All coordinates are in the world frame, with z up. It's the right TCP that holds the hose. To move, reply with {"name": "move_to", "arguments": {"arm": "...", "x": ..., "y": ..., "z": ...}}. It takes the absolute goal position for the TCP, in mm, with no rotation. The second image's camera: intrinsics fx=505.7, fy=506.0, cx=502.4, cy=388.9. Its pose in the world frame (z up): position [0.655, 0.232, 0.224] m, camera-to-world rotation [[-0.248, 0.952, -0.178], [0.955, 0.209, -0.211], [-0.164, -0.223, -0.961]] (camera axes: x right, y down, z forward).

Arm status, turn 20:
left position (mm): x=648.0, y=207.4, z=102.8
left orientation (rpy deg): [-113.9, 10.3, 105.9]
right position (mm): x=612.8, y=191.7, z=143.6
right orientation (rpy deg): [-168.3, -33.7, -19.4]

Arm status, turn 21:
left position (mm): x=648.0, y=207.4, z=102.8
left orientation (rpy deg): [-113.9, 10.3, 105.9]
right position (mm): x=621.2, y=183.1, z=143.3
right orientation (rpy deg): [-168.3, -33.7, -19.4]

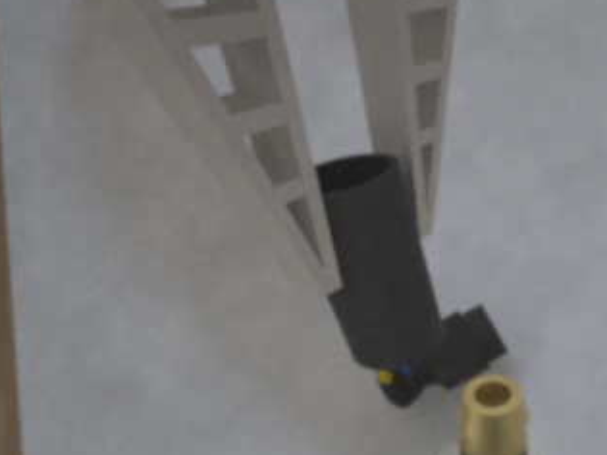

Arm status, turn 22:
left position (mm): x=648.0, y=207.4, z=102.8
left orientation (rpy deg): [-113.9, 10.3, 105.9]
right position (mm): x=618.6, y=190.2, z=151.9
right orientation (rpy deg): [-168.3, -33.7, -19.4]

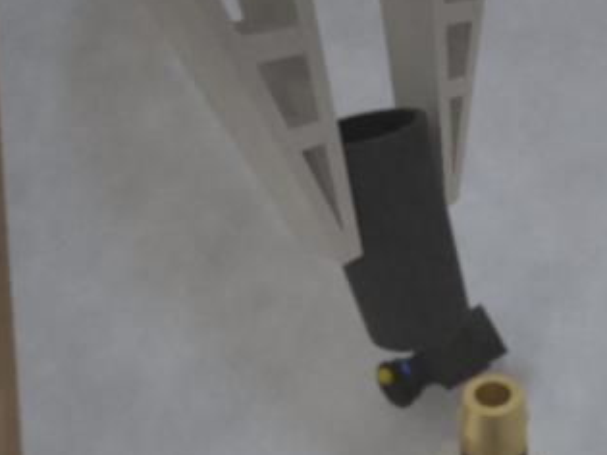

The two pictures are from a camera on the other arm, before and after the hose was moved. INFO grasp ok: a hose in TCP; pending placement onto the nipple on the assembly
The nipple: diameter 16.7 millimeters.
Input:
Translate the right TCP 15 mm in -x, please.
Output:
{"name": "move_to", "arguments": {"arm": "right", "x": 603.6, "y": 190.2, "z": 151.9}}
